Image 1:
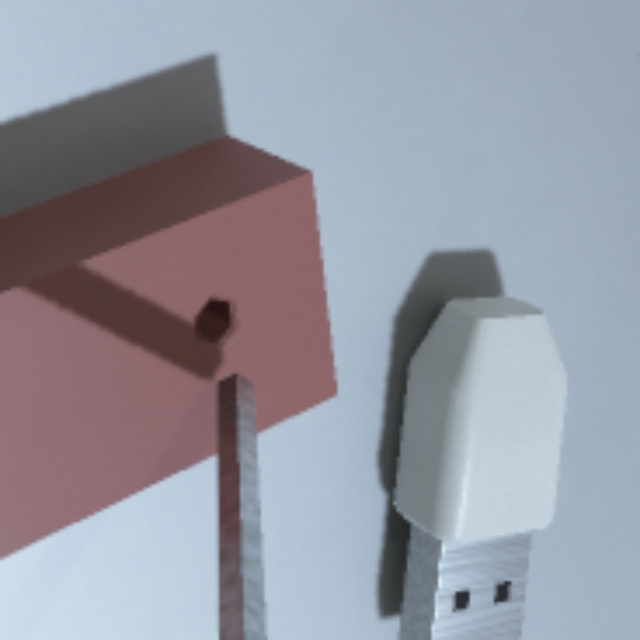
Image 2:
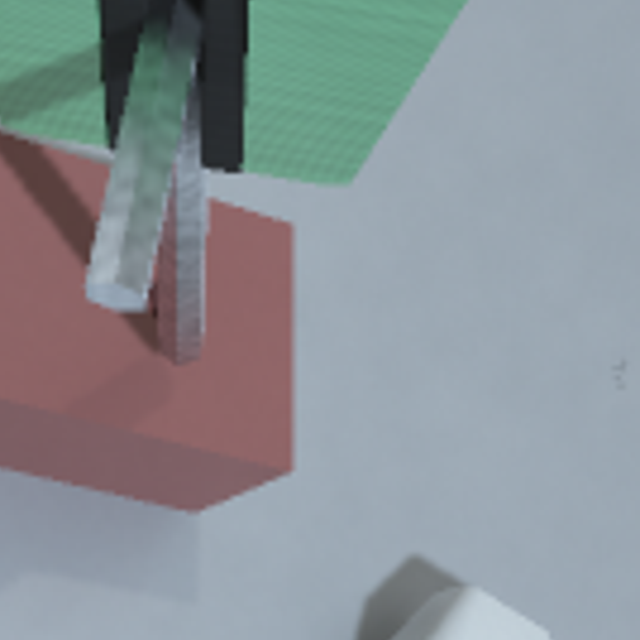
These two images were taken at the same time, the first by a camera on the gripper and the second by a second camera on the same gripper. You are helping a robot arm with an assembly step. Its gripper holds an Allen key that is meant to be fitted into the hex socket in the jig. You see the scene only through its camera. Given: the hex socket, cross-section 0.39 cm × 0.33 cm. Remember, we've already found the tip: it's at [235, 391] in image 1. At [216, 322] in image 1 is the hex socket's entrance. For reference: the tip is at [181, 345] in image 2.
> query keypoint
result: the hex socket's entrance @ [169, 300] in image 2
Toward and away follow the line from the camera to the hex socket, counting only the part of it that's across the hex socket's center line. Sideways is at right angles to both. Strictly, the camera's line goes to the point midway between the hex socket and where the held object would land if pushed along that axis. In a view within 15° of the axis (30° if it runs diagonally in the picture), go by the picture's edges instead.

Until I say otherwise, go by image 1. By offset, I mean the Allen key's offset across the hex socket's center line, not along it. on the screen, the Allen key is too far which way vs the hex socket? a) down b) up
a
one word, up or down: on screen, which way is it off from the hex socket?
down
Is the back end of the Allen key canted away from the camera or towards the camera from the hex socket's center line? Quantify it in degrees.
towards, 26°
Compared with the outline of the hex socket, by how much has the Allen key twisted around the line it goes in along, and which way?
Clockwise, 9°.
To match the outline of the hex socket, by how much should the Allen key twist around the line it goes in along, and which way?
Anticlockwise, 9°.
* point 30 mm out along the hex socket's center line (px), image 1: [470, 476]
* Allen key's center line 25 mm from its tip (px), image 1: [241, 594]
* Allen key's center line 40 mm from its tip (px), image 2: [181, 75]
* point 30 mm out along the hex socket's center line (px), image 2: [434, 152]
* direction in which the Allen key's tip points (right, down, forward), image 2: [0.00, 0.48, 0.88]
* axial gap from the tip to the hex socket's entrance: 3 mm
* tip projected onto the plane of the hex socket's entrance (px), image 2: [160, 356]
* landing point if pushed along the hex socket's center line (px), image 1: [215, 379]
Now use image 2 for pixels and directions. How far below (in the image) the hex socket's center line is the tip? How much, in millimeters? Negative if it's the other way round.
3
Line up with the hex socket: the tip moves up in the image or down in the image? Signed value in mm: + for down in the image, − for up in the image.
-3
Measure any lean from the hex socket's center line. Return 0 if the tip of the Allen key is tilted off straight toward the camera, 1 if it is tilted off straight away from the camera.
1
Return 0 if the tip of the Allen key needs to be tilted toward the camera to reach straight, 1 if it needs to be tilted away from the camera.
0
